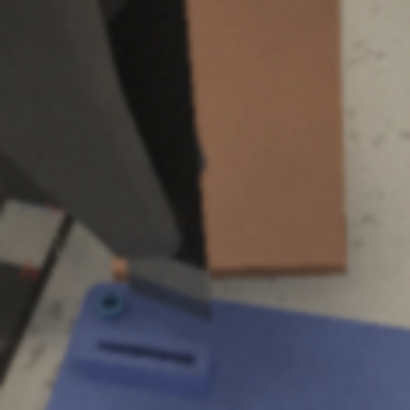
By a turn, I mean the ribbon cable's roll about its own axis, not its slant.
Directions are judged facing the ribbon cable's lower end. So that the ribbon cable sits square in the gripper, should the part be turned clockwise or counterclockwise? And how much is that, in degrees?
Clockwise, 17.0 degrees
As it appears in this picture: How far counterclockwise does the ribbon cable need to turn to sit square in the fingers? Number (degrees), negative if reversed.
+17.0
